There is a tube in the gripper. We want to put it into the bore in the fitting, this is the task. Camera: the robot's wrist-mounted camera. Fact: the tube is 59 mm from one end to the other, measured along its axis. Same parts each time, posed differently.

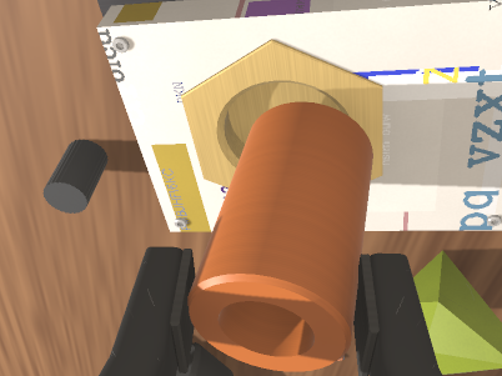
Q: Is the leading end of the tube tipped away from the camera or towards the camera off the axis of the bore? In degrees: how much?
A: towards, 1°

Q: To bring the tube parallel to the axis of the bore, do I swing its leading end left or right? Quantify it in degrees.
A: left, 6°

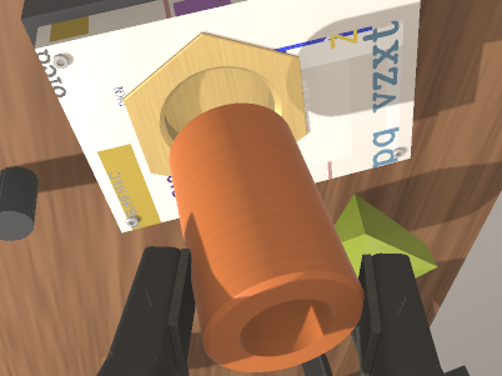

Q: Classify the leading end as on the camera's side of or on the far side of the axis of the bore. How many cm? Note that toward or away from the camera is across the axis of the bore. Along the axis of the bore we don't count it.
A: camera's side, 0.82 cm

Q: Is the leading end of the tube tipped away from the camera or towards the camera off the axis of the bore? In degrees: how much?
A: towards, 1°

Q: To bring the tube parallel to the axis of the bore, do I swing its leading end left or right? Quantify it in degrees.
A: right, 1°

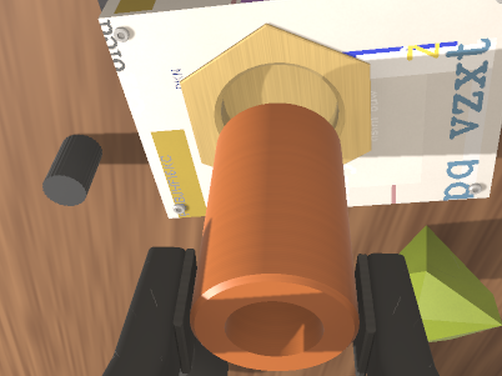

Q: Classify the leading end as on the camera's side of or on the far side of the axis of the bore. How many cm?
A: 0.00 cm

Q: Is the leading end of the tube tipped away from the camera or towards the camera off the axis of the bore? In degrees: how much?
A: 0°

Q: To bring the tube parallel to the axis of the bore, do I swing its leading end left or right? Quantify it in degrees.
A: 0°
